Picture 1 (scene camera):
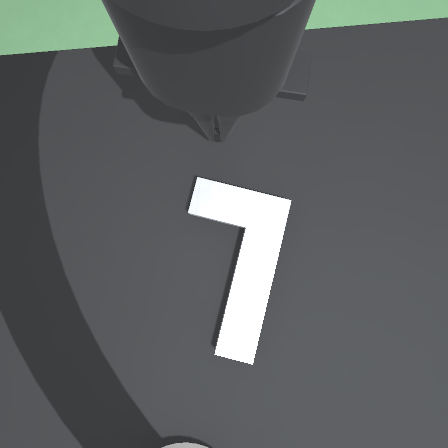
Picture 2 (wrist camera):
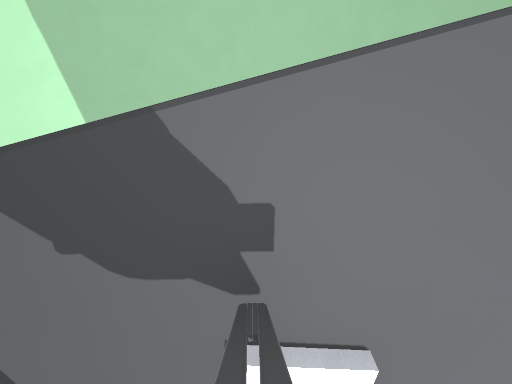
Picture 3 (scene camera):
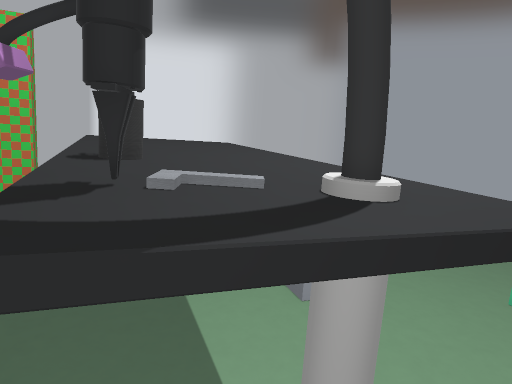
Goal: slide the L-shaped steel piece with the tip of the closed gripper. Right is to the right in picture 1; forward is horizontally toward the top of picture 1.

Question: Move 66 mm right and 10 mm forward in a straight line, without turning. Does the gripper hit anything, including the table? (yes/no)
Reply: no
